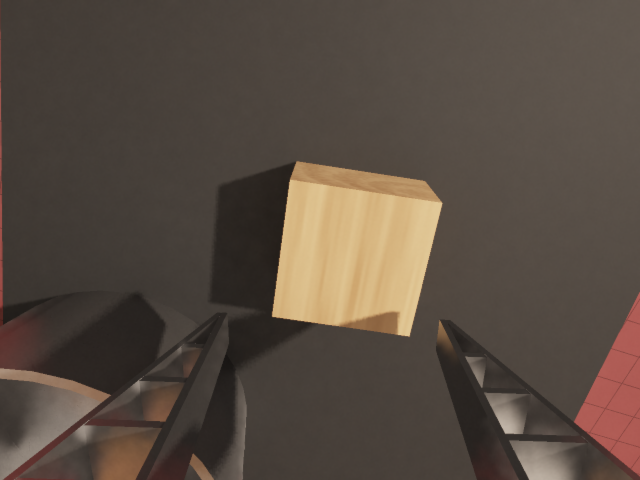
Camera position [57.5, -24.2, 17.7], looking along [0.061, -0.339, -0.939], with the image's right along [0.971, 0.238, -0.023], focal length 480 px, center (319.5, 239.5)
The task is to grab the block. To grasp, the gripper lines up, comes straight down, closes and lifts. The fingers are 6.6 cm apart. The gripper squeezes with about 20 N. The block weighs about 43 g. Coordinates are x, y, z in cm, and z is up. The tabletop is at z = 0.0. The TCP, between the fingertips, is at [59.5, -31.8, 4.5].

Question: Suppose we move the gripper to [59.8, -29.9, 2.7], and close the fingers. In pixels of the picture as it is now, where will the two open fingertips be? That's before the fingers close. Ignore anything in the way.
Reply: [258, 254] and [454, 260]

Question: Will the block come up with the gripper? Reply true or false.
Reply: true

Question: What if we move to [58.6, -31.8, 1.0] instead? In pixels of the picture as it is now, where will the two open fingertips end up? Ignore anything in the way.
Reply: [224, 276] and [396, 281]

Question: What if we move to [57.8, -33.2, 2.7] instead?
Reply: [185, 325] and [369, 331]

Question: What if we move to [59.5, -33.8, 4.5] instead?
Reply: [217, 378] and [418, 385]

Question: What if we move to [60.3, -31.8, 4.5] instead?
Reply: [253, 333] and [462, 340]

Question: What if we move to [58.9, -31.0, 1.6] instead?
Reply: [232, 265] and [413, 270]

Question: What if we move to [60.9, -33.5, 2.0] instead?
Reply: [270, 340] and [445, 346]

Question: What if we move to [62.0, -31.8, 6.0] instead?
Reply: [303, 374] and [532, 382]
